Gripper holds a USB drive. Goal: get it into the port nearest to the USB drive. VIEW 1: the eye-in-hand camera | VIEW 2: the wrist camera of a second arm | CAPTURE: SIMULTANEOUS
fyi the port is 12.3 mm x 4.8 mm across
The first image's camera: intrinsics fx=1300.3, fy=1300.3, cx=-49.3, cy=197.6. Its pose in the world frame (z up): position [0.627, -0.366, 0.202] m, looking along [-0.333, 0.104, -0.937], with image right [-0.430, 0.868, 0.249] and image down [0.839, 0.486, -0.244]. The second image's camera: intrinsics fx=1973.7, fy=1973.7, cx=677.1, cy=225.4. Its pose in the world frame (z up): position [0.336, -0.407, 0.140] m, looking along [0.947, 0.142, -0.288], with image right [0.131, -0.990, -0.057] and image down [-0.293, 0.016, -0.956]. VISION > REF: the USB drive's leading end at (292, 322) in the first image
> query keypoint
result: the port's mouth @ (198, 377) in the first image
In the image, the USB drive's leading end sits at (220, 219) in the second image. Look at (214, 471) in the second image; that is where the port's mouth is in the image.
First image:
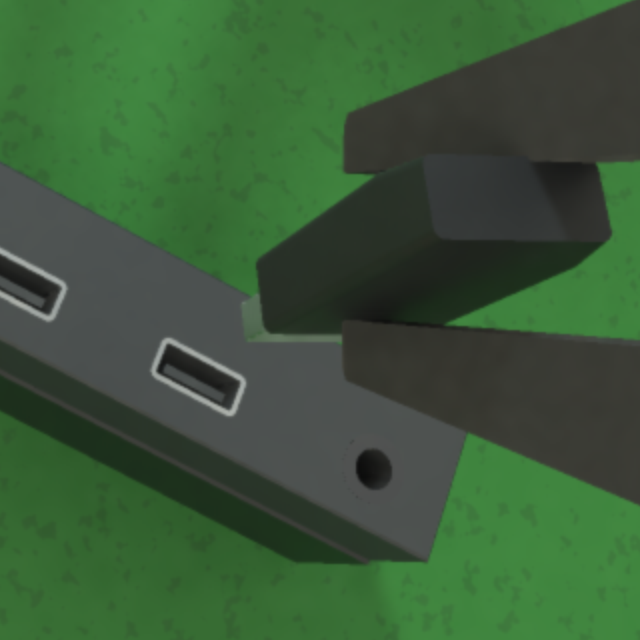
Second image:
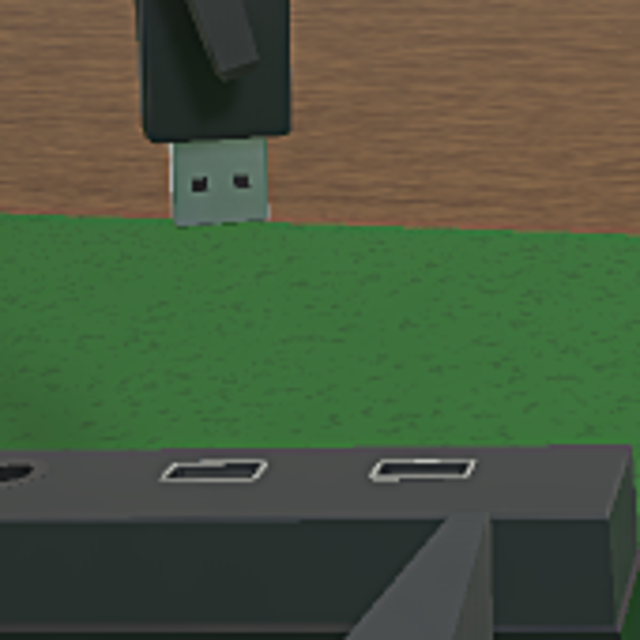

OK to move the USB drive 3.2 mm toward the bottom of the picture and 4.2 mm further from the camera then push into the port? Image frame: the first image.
Not yet. Swing the USB drive's rear end 5 degrees toward the bottom of the picture and 3 degrees further from the camera, pivoting on its tip. Turn it 26 degrees clockwise, as seen from its rear end. Then make that move, and guide it straight in.
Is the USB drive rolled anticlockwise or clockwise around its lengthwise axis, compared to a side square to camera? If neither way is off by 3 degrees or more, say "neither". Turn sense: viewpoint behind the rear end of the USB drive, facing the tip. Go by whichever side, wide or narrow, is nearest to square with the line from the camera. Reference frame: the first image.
Clockwise
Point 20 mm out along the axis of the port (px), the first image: (266, 358)
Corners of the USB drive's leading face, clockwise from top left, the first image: (239, 303), (338, 303), (343, 342), (244, 342)
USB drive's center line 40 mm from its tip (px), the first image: (488, 214)
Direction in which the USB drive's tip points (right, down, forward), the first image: [-0.17, 0.32, 0.93]
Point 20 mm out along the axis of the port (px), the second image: (195, 333)
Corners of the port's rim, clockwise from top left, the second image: (177, 464), (263, 463), (252, 478), (165, 479)
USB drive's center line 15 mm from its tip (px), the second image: (216, 109)
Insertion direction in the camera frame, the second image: [0.06, 0.96, 0.29]
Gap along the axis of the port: 35.7 mm
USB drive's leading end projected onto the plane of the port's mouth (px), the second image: (252, 470)
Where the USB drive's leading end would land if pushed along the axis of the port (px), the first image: (165, 362)
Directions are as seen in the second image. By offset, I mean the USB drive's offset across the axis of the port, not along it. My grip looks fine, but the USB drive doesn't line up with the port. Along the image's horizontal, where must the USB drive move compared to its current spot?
To the left of it.
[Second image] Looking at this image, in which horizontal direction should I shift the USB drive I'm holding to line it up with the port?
To the left.
